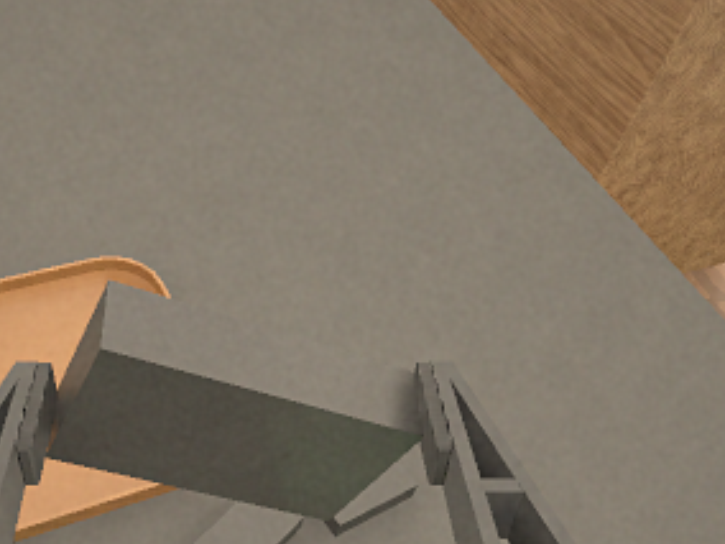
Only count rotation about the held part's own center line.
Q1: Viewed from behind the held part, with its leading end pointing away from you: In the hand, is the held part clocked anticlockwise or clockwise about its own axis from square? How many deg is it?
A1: clockwise, 24°
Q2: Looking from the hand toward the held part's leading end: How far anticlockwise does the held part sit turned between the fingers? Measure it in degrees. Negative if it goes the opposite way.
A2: -24
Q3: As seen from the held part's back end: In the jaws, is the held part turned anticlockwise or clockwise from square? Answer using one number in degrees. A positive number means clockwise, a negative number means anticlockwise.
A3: 24
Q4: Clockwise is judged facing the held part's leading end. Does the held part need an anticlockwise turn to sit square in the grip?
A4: no
